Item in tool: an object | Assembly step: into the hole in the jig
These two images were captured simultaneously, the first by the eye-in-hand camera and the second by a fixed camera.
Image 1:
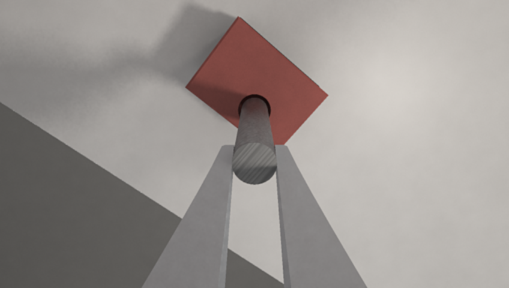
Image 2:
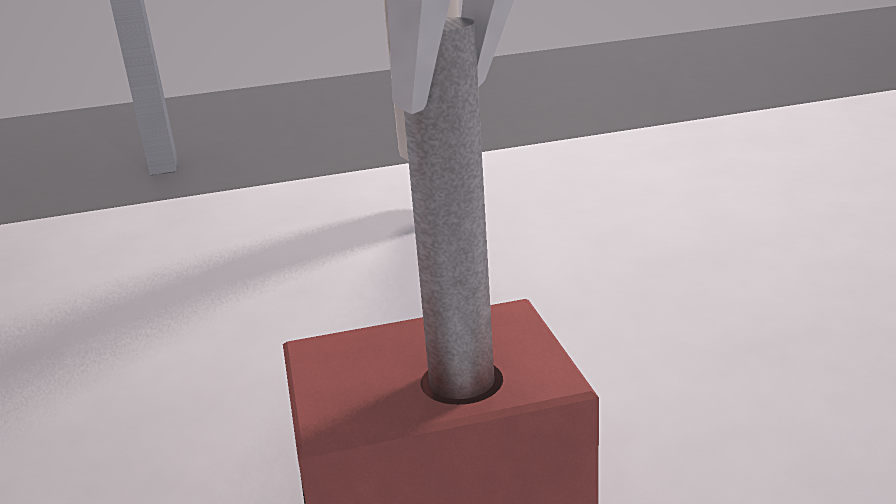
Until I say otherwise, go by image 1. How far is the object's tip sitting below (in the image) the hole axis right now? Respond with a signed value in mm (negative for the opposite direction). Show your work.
Tip at [254, 110], hole at [254, 110]
Gap along the axis ≈ 0.1 mm
Pushed straight in, it lands at [254, 110]
Its miss has a component of 0.0 px up in the image
Scale that way ≈ 1.25 px/mm
Offset = 0.0 / 1.25 = 0.0 mm
Answer: 0.0
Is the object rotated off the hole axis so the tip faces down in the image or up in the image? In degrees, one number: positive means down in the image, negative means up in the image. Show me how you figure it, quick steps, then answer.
Tip at [254, 110]
50 mm back along its center line: [254, 128]
If it were straight, that would be at [254, 128]
The difference has a component of 0.0 px up in the image
At about 1.53 px/mm, that's 0.0 / 1.53 = 0.0 mm
Its tail end leans asin(0.0 / 50) = 0° that way
Answer: 0
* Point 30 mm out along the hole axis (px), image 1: [254, 120]
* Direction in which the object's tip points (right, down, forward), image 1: [0.00, -0.32, 0.95]
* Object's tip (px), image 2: [461, 380]
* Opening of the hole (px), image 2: [461, 380]
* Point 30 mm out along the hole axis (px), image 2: [455, 295]
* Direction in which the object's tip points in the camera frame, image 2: [0.07, 0.90, 0.42]
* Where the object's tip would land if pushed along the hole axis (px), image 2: [461, 380]
